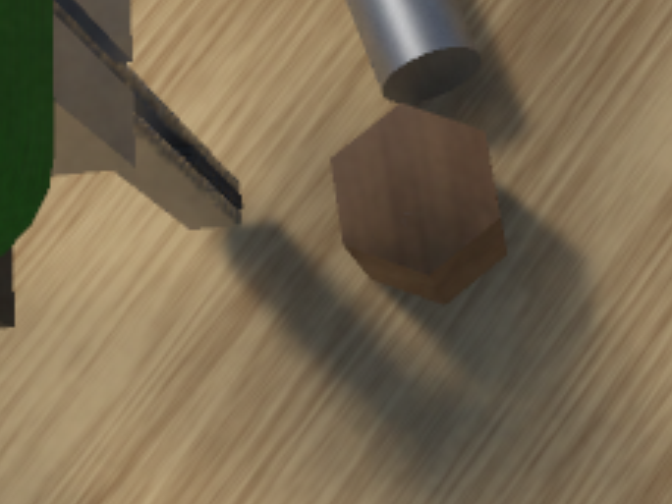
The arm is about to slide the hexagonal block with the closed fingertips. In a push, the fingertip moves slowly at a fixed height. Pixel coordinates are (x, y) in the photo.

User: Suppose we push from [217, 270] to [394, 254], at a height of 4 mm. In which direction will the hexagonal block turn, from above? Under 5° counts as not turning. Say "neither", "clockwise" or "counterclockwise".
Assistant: counterclockwise
